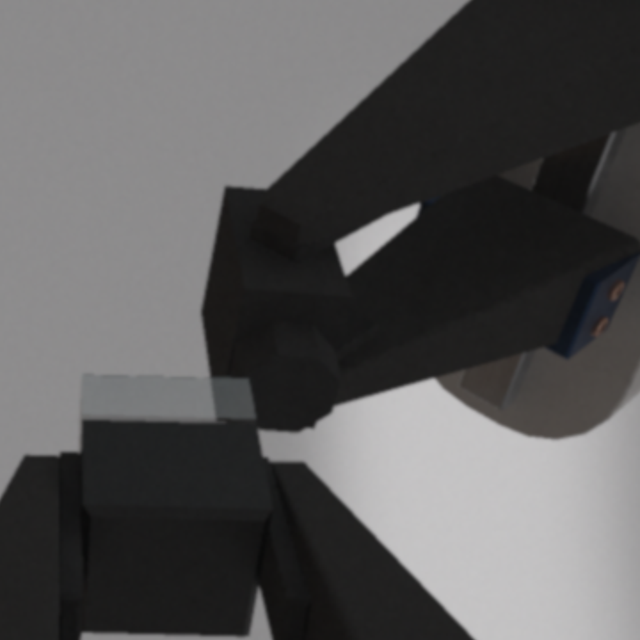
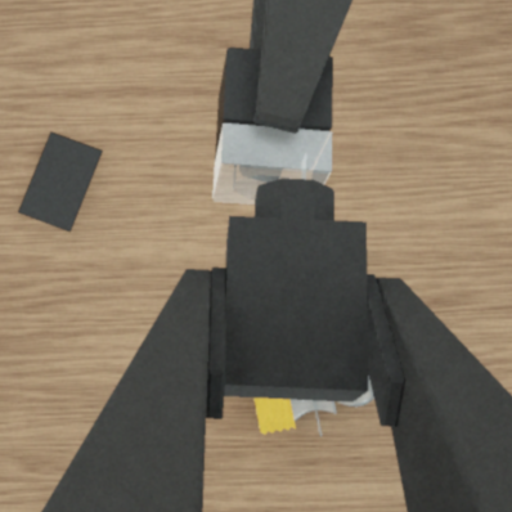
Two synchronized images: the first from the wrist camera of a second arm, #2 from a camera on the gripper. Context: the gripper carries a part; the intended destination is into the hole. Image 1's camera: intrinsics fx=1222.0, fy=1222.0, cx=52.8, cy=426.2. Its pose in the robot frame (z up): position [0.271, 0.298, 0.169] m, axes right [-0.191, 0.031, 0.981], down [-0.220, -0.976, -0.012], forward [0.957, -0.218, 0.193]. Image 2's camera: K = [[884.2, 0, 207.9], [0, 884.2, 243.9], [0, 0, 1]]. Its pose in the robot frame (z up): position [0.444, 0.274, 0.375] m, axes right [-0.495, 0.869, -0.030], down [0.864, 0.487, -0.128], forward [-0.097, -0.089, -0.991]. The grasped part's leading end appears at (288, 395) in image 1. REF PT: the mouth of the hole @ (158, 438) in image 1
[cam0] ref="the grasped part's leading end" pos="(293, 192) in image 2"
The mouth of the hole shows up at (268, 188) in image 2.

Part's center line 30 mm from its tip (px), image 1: (260, 268)
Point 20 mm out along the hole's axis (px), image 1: (150, 345)
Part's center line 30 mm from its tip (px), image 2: (291, 370)
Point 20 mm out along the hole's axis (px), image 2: (265, 291)
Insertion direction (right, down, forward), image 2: [0.05, -0.95, 0.29]
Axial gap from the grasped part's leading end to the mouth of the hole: 7 mm
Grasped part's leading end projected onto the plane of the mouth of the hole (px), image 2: (295, 155)
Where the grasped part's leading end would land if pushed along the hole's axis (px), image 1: (296, 428)
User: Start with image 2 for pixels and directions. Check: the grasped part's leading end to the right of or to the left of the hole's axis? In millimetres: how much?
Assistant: Right, 4 mm
